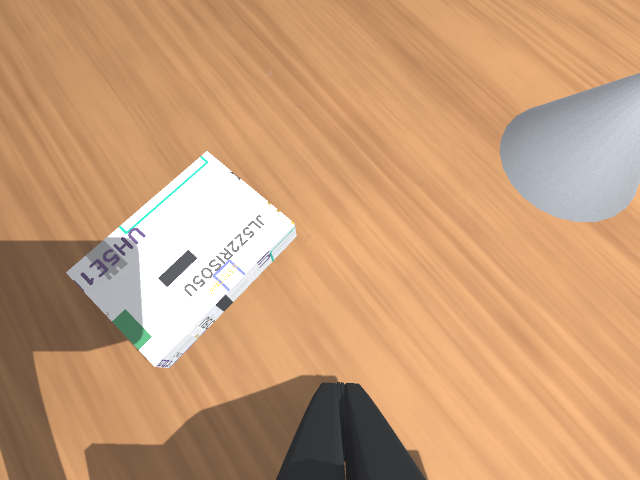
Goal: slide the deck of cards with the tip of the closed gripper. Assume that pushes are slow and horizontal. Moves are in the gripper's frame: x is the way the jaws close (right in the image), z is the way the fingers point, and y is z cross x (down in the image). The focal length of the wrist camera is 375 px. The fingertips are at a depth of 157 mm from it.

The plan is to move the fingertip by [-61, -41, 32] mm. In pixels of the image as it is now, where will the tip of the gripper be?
[209, 273]

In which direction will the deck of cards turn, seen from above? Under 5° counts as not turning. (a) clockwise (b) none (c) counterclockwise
b
